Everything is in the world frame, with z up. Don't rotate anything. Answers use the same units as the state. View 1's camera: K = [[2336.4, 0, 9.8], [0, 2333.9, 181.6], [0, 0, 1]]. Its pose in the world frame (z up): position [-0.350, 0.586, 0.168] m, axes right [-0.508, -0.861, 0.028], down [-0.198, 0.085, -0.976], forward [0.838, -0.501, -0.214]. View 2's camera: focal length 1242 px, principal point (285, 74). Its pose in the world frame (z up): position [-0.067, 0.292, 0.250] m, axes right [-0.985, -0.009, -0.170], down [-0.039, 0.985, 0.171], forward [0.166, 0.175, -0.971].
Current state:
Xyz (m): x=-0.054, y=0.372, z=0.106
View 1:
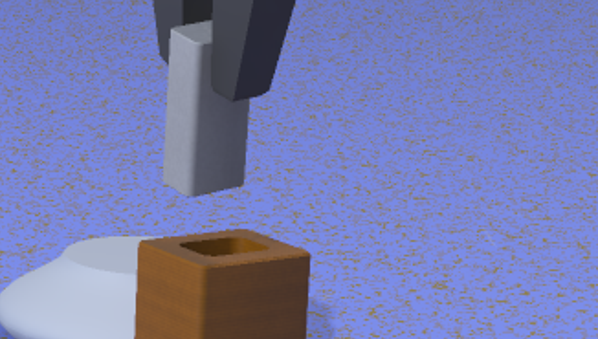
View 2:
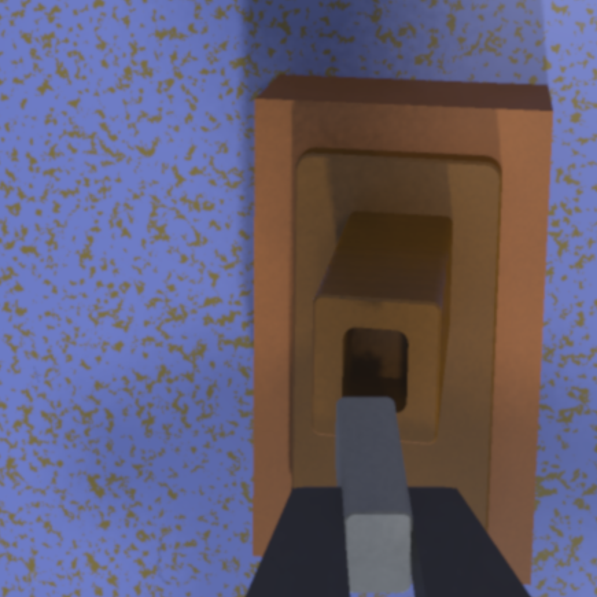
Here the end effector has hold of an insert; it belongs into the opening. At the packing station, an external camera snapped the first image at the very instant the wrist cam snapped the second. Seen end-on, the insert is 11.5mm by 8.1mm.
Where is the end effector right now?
x=-0.054, y=0.372, z=0.106
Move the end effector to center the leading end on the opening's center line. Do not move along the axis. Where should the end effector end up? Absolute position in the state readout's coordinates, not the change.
x=-0.054, y=0.367, z=0.106
